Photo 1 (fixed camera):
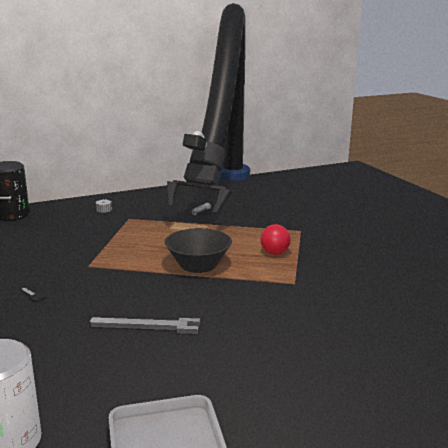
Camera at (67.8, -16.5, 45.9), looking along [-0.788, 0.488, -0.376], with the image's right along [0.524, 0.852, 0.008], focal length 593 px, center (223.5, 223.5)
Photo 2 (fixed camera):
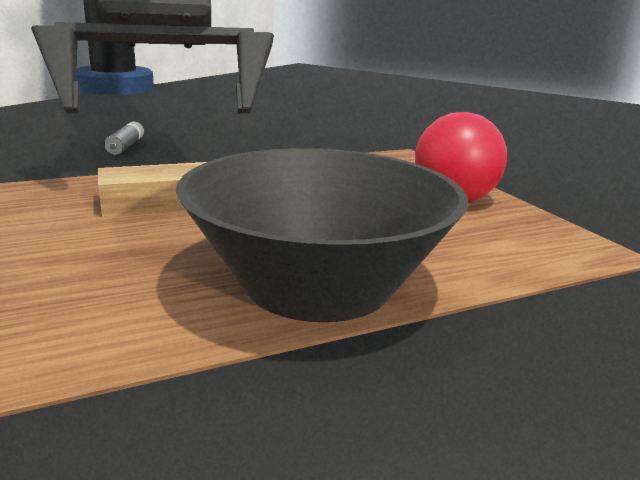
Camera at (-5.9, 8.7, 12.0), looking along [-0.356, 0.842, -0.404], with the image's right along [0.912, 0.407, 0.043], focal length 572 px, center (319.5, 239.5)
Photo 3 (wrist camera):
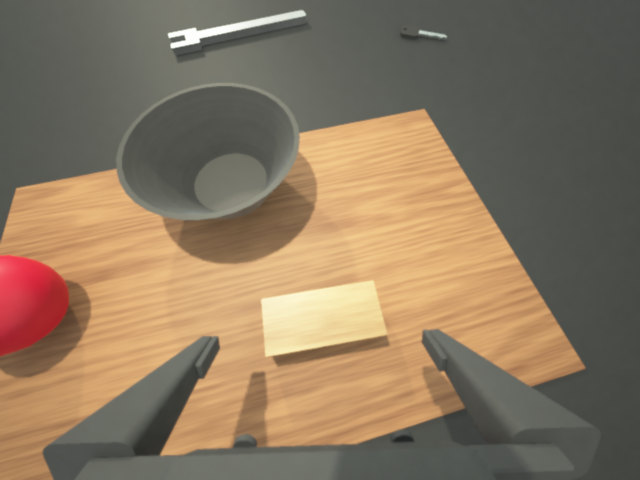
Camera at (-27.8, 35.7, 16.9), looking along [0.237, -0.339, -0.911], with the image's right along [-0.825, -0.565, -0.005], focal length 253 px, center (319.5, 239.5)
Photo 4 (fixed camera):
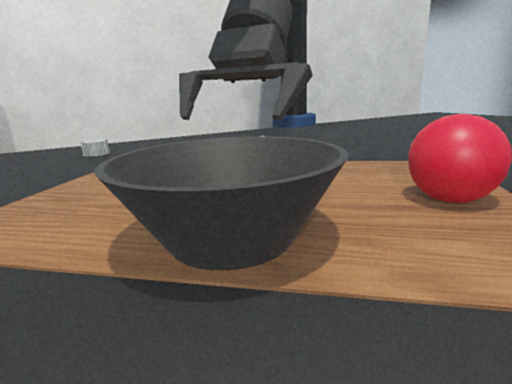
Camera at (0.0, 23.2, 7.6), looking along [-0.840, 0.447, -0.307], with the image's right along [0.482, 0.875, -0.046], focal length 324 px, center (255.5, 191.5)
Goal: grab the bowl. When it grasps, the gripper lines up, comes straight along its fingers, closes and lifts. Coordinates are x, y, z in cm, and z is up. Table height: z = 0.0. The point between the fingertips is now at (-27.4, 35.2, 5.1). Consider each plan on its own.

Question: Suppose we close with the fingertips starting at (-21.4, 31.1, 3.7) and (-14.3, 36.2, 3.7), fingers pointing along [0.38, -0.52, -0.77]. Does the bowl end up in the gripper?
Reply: No.

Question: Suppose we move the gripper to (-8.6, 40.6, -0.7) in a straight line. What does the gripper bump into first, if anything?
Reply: The ball

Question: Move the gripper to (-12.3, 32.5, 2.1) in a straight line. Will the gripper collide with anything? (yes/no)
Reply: yes

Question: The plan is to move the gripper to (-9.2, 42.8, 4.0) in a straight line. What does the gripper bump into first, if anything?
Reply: The ball
